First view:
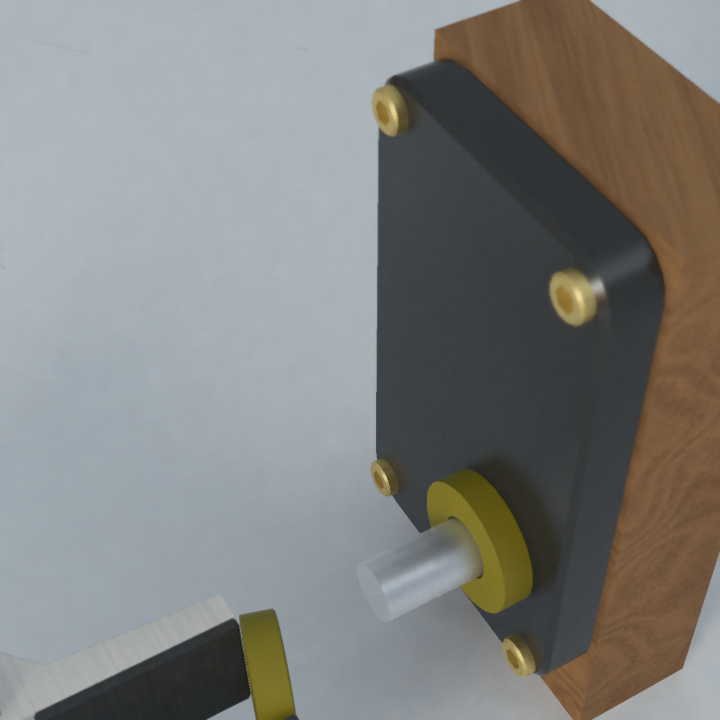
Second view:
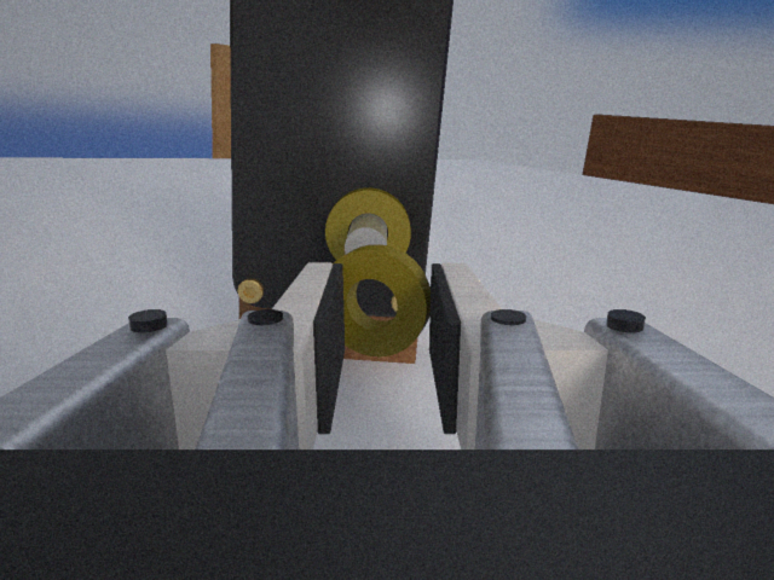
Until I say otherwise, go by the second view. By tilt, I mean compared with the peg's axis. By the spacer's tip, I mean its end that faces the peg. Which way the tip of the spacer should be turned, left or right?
It should be turned to the left.
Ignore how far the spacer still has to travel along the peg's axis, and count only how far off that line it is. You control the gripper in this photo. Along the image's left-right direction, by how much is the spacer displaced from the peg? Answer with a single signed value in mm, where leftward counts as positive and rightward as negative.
-4 mm
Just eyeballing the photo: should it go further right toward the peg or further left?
It should go further left.
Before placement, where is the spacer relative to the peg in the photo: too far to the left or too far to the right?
It's too far to the right.
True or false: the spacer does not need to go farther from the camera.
True
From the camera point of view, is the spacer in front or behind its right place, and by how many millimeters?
Behind, 6 mm
